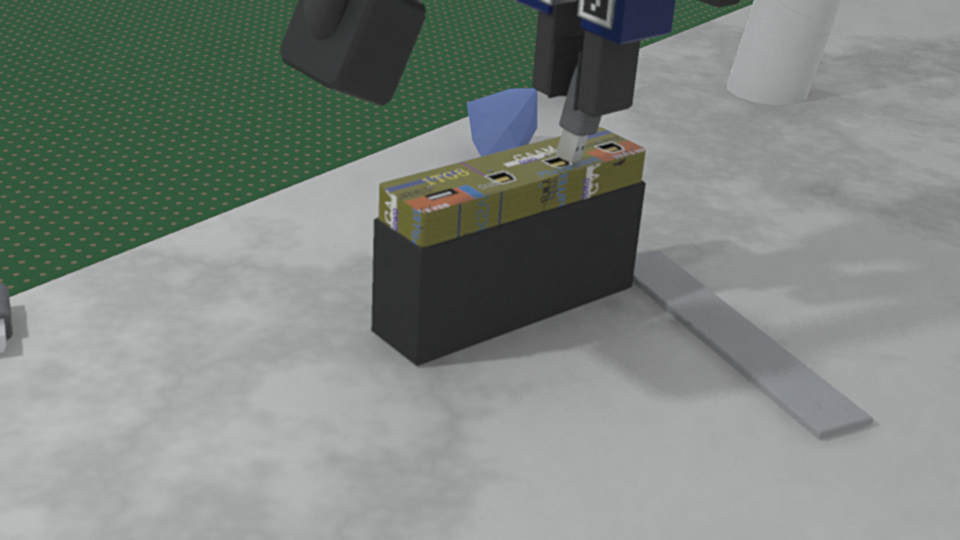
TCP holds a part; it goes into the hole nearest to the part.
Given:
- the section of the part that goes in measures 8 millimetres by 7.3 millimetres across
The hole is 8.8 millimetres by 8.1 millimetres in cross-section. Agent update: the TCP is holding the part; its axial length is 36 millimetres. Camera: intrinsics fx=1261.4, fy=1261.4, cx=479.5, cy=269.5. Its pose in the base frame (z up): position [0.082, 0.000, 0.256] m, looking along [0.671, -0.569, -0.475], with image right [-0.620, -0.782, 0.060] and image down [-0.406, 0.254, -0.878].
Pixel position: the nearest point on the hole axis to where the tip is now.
(558, 156)
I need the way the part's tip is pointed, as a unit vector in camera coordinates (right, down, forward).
[-0.24, 0.86, 0.44]
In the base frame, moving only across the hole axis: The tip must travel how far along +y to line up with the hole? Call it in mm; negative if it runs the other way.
+2.2
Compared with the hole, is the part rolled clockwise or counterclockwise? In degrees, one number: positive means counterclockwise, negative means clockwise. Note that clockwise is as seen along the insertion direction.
+8
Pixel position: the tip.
(568, 157)
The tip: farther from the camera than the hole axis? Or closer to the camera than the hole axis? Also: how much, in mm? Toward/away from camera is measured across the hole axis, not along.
closer, 0.8 mm
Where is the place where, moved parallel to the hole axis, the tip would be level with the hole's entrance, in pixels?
(568, 164)
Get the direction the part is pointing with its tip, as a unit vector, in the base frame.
[0.10, 0.15, -0.98]
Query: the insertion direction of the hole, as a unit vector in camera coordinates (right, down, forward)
[-0.06, 0.88, 0.48]
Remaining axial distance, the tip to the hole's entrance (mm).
2.5 mm
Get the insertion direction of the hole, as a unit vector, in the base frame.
[0.00, 0.00, -1.00]
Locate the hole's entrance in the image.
(558, 162)
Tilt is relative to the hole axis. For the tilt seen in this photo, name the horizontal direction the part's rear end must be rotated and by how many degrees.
Left, 10°
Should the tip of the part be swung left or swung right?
It should be swung right.
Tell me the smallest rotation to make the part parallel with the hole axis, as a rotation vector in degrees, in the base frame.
[-9, 5, 0]
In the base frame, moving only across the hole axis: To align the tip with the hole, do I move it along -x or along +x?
+x
